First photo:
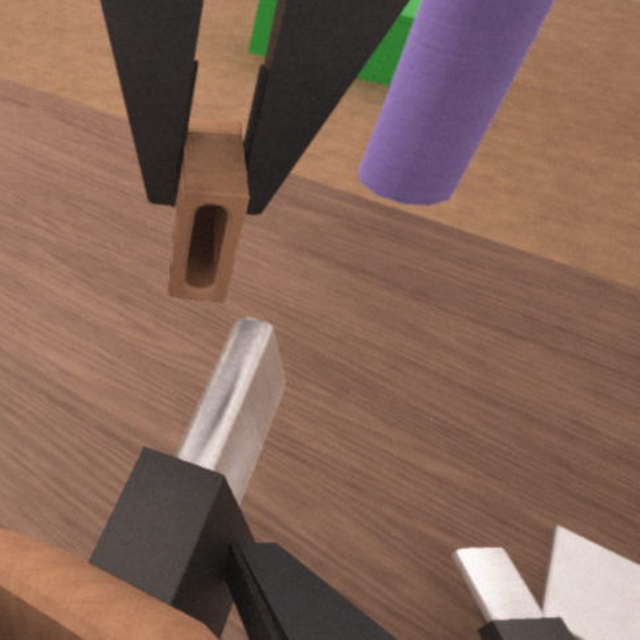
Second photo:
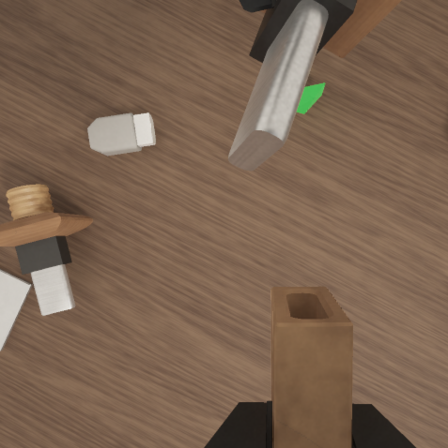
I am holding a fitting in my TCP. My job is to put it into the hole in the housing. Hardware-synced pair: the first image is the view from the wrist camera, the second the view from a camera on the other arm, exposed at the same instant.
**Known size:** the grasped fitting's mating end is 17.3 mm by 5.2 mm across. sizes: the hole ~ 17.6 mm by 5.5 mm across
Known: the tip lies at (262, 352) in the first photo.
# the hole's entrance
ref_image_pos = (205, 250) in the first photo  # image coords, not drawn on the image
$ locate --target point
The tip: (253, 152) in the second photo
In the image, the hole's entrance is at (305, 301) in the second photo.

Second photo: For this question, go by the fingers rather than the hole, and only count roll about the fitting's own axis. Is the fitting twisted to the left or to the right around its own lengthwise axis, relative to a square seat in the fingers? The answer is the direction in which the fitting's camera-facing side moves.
Right
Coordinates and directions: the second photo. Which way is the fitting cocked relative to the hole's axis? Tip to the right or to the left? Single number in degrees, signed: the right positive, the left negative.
-17
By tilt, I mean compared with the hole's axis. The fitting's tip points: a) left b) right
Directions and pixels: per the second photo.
a
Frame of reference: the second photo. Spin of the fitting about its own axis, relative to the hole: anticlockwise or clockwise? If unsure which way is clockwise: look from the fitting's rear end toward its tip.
Anticlockwise
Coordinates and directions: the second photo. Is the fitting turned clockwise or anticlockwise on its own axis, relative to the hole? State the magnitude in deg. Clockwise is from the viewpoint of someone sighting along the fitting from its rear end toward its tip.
18° anticlockwise
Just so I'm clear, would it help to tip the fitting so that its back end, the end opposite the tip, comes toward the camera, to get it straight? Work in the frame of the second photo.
Yes
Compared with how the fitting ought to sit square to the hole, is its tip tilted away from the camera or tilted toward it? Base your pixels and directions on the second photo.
Toward it
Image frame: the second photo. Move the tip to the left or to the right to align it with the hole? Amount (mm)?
8.3 mm right
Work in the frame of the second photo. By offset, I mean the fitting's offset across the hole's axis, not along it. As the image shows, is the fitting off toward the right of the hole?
No
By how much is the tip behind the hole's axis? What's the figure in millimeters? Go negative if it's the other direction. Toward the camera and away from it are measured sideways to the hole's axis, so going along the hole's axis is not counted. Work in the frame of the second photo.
0.3
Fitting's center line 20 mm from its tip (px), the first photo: (211, 476)
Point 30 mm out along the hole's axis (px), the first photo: (204, 370)
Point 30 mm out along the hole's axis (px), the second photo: (305, 113)
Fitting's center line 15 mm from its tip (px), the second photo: (281, 74)
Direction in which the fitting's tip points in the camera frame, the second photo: [-0.31, 0.92, -0.23]
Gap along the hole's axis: 24.1 mm
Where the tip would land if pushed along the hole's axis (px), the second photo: (254, 300)
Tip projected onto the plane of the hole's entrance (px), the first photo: (252, 258)
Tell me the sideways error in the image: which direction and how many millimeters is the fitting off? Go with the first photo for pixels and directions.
Right, 7.9 mm
